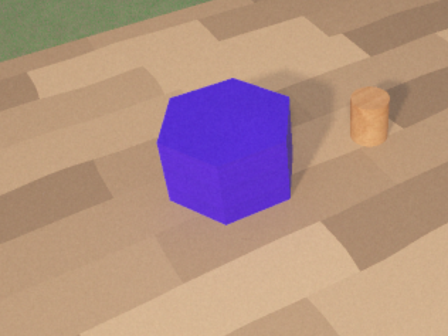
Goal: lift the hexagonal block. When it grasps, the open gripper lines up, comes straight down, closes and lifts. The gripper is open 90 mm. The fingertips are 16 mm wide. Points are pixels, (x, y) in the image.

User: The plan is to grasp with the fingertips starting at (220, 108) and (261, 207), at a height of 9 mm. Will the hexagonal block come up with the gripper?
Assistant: Yes
